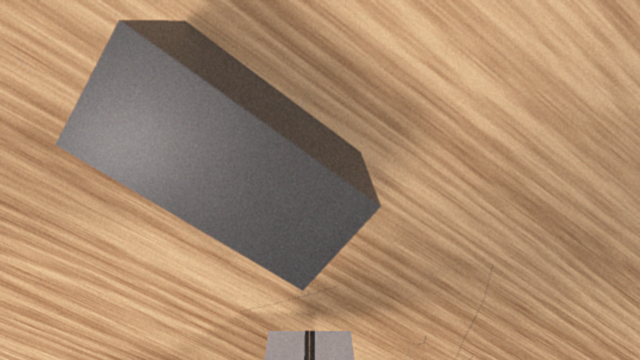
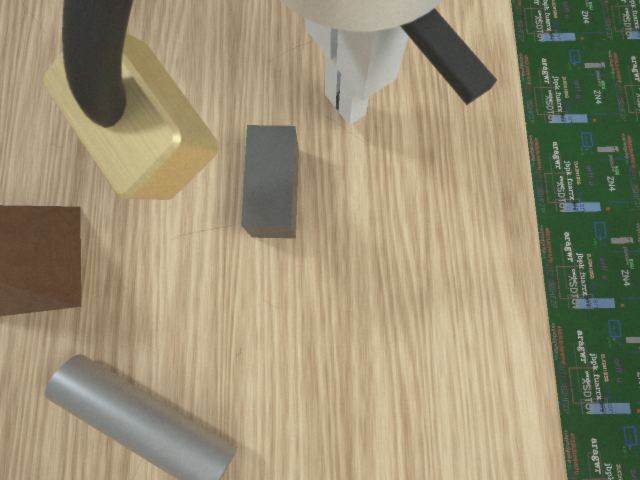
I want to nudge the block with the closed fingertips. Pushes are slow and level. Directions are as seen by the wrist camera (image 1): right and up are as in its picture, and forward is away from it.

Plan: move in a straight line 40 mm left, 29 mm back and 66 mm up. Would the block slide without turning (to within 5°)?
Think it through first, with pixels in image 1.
The push goes from (309, 344) to (118, 93).
In image 1, it goes mostly up.
The center of mass is at (241, 149).
The push's line passes left of the center of mass.
Pushing up, left of the center of mass, turns it clockwise.
Answer: No.
